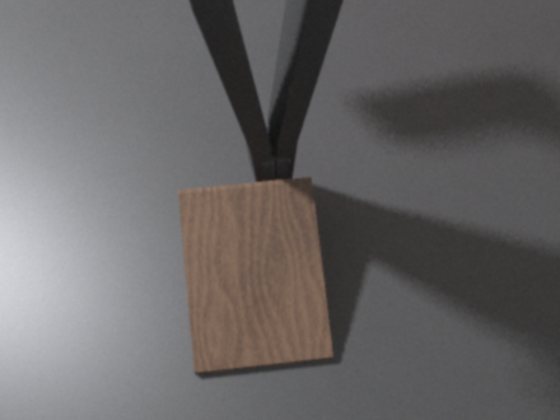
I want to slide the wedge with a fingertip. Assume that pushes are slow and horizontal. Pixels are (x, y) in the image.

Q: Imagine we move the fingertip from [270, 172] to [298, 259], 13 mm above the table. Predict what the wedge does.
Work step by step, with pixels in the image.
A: In the image, it goes mostly down.
The center of mass is at [253, 259]. Projected to the push's height, it's at [252, 255].
The push's line passes right of the center of mass.
Pushing down, right of the center of mass, turns it clockwise.
Answer: It slides, and turns clockwise by about 40° (seen from above).
